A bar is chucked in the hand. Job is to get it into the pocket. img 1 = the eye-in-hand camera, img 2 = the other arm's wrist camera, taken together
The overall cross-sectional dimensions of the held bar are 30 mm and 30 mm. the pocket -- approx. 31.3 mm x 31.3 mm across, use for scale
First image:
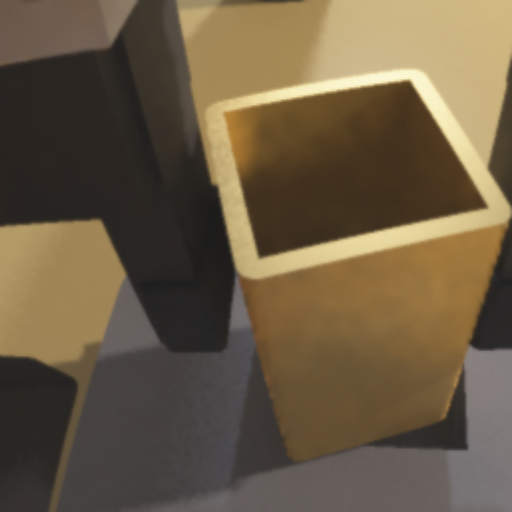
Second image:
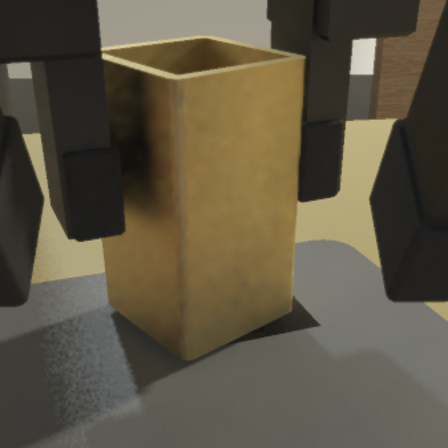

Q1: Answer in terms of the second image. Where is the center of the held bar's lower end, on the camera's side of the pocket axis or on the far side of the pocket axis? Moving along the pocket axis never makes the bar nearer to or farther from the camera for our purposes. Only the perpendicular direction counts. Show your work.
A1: The second image: tip at [199, 305], pocket at [228, 304]
The first image: tip at [347, 370], pocket at [384, 371]
Let g be the gap along the axis, d the offset away from the second image's camera, and s the offset to the right in the second image
s ≈ -6.4 mm
In the second image it looks -0.1 mm out along the axis: 0.87 g + 0.49 d + 0.01 s = -0.1
In the first image it looks -0.6 mm out along the axis: 0.5 g + 0.84 d - 0.21 s = -0.6
Solving: g = 1.9 mm, d = -3.4 mm
=> camera's side

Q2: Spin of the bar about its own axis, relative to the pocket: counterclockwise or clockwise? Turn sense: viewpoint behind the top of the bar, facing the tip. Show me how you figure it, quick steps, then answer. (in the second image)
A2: Across its tip, its midline runs from [142, 330] to [250, 283]
Matched to the pocket, that would run from [132, 318] to [262, 293]
So it's rolled about 20° counterclockwise
=> counterclockwise

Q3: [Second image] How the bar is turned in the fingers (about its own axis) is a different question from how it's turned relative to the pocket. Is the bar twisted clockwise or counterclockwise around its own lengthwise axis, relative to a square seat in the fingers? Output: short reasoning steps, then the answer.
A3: Across its tip, its midline runs from [142, 330] to [250, 283]
Square in the fingers, that would run from [133, 320] to [260, 291]
So it's rolled about 16° counterclockwise
=> counterclockwise

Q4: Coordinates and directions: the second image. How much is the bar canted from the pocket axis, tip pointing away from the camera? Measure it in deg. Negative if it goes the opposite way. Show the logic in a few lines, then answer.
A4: Tip at [199, 305]
50 mm back along its center line: [193, 73]
If it were straight, that would be at [193, 71]
The difference has a component of 1.8 px towards the camera
At about 0.96 px/mm, that's 1.8 / 0.96 = 1.9 mm
Its top leans asin(1.9 / 50) = 2° that way, so its tip points away from the camera
=> 2
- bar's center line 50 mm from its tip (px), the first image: [345, 174]
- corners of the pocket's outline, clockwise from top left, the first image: [311, 301], [461, 310], [467, 450], [295, 441]
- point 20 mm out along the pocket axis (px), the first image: [391, 311]
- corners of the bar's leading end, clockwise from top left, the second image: [104, 301], [210, 260], [295, 309], [185, 363]
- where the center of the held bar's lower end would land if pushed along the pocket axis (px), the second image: [199, 312]
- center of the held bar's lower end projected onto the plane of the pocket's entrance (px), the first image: [347, 375]

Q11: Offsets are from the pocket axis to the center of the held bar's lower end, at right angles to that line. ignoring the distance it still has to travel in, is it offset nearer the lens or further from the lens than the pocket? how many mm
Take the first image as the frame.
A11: nearer the lens, 1.3 mm
